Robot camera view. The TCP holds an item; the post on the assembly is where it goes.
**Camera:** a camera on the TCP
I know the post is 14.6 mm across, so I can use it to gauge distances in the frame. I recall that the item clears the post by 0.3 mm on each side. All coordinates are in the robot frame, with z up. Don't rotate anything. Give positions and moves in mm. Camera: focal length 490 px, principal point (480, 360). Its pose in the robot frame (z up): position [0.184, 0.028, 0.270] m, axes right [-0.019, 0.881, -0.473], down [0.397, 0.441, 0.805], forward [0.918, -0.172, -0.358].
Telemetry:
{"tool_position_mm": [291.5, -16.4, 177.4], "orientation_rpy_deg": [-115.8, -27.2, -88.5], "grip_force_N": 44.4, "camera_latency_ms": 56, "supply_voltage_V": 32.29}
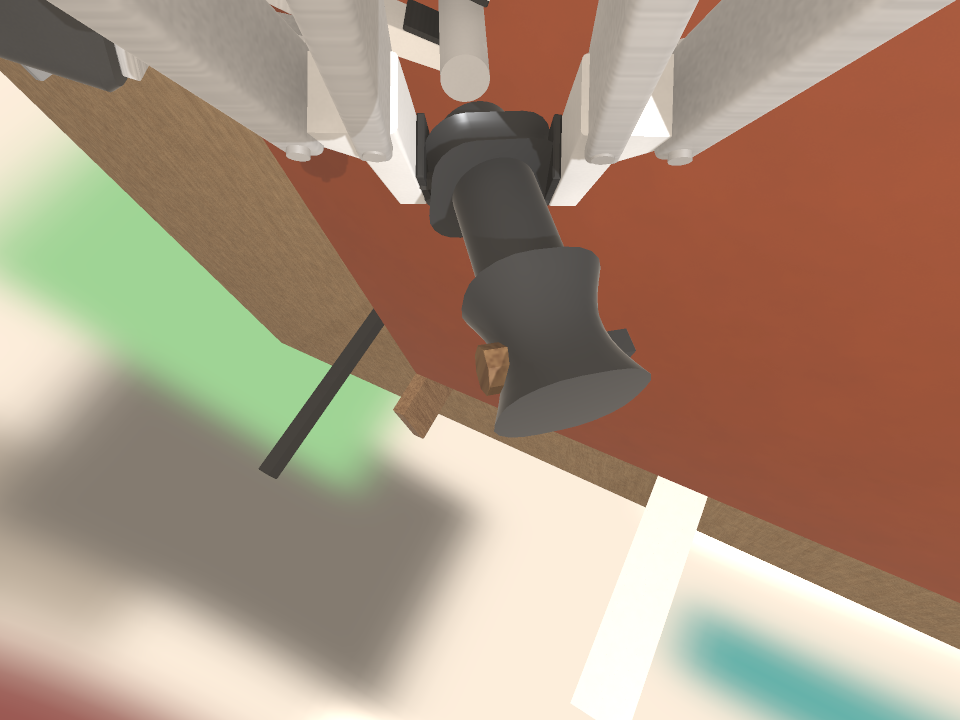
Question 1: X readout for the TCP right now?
291.5
